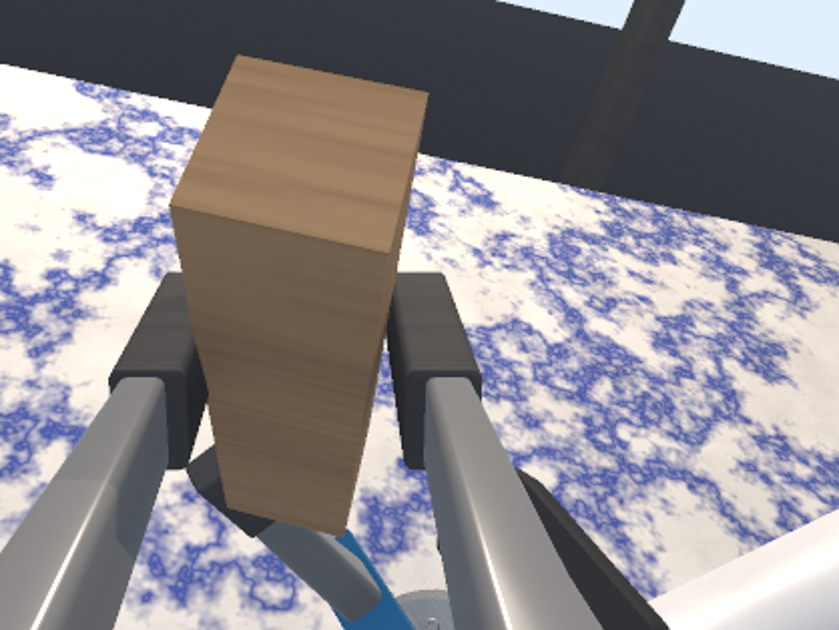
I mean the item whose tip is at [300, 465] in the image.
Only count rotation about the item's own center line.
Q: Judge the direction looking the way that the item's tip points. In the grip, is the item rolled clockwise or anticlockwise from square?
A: clockwise
